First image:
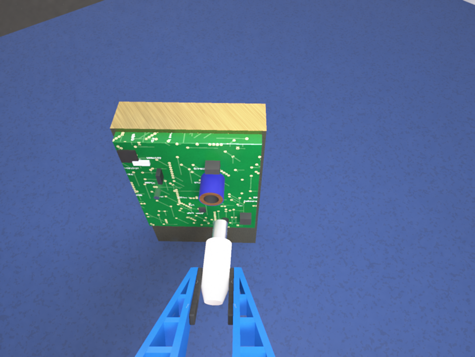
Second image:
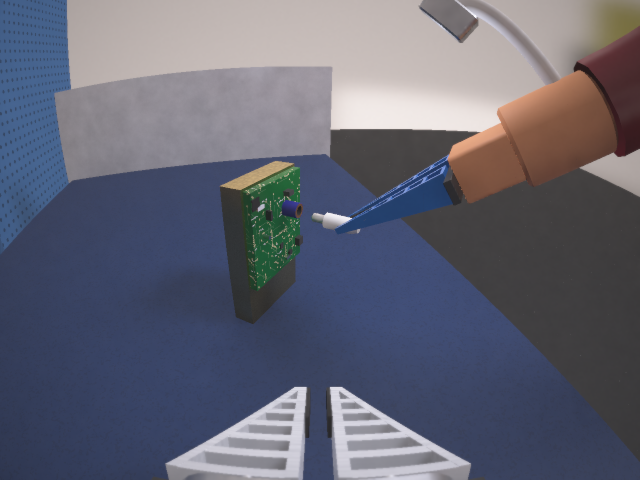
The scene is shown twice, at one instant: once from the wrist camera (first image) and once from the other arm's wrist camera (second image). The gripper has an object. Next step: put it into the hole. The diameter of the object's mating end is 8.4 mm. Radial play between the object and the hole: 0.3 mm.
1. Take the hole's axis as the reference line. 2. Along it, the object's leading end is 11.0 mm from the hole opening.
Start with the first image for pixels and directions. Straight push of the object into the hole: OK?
Not yet. Move the object 6.6 mm to the left and 5.9 mm toward the viewer. Then guide it straight in.
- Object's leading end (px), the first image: [220, 221]
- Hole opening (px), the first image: [211, 199]
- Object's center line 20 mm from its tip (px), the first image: [217, 253]
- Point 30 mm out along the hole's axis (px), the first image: [207, 246]
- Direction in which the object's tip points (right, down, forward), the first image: [0.05, -0.80, 0.59]
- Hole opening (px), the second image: [299, 210]
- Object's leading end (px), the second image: [312, 217]
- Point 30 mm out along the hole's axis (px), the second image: [328, 217]
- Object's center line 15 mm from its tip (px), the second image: [327, 220]
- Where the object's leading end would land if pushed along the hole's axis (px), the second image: [302, 214]
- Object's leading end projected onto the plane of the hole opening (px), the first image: [221, 205]
